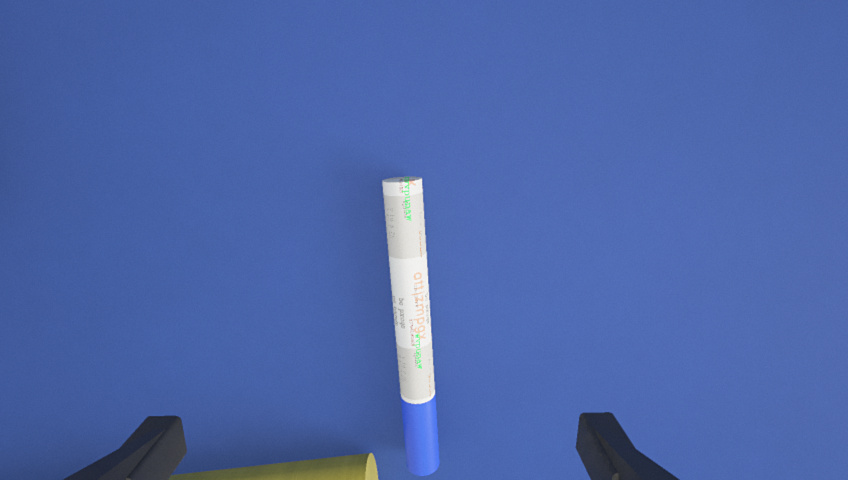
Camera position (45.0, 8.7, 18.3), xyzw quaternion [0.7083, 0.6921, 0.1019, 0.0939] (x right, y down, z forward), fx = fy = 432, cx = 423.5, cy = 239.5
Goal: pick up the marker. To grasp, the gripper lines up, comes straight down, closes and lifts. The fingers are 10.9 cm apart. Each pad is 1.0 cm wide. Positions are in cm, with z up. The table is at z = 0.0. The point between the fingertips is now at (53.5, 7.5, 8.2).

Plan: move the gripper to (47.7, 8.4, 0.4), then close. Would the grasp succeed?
Yes

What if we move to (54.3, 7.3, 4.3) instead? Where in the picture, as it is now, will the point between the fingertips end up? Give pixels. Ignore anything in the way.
(385, 377)
